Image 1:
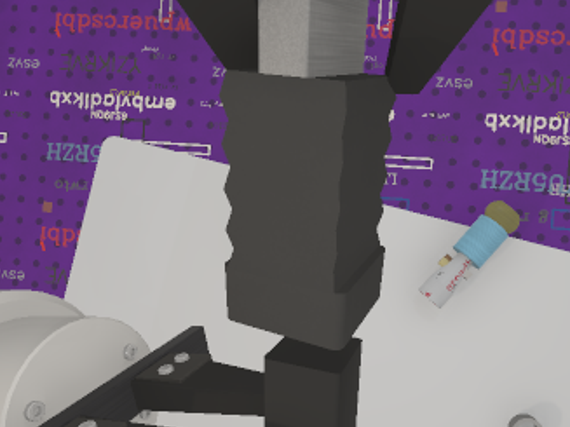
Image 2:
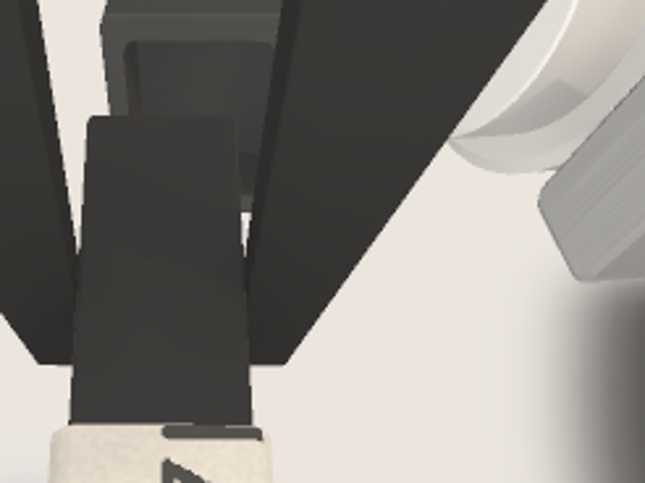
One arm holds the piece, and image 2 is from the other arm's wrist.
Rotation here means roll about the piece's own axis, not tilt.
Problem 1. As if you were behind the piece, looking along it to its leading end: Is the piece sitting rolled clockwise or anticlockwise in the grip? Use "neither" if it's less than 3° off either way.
Clockwise
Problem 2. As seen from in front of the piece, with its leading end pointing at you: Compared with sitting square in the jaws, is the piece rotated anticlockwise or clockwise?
Anticlockwise
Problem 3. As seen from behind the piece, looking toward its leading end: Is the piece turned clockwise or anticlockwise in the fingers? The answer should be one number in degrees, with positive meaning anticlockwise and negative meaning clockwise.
-23
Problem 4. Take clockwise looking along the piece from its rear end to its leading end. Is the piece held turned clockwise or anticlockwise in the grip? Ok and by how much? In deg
23° clockwise
